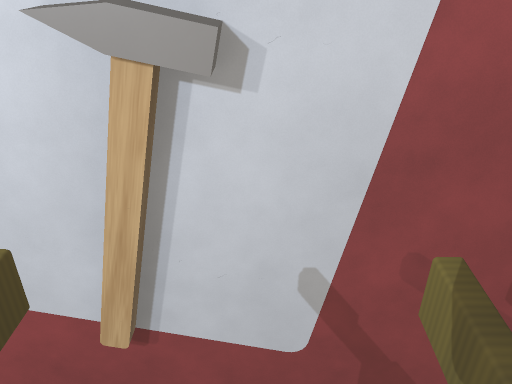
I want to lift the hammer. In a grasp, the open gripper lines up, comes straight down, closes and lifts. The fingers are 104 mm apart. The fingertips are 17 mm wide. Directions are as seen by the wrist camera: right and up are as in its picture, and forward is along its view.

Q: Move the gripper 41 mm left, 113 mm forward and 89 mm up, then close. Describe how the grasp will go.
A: It's held firmly, and lifts cleanly.
